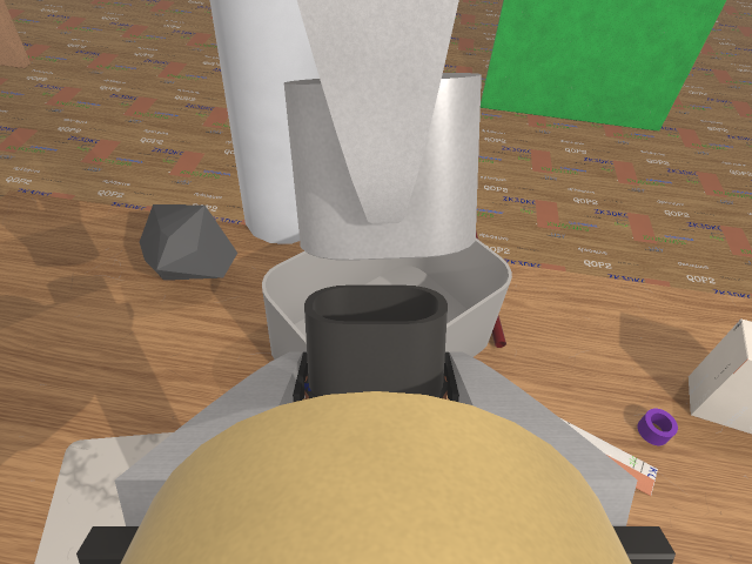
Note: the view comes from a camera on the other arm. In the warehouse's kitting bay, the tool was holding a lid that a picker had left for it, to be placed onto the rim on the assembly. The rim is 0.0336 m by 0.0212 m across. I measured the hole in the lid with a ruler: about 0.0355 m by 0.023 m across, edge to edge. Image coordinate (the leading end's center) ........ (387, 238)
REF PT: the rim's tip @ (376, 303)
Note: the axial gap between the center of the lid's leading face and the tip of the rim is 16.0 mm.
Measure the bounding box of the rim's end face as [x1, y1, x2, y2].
[304, 285, 447, 324]
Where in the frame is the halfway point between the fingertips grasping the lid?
(384, 200)
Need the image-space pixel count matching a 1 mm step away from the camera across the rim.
1.8
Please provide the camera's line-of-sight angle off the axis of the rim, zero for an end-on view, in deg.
65 degrees
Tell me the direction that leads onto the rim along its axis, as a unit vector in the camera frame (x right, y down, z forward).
[0.00, 0.92, 0.39]
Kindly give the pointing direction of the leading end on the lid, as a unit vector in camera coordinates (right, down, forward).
[0.04, 0.92, 0.40]
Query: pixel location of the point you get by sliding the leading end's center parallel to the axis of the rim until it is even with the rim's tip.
(386, 302)
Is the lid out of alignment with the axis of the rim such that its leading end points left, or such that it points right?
Right
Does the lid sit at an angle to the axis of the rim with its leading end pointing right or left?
Right
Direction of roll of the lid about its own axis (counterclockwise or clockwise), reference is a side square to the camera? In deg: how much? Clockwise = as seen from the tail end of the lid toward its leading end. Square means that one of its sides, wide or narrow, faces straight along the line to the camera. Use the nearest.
Counterclockwise, 1 degree
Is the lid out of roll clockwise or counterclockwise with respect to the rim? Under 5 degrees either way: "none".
none
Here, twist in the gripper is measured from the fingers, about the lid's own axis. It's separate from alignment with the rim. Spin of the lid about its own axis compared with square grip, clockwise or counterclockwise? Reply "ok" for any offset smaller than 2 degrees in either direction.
ok
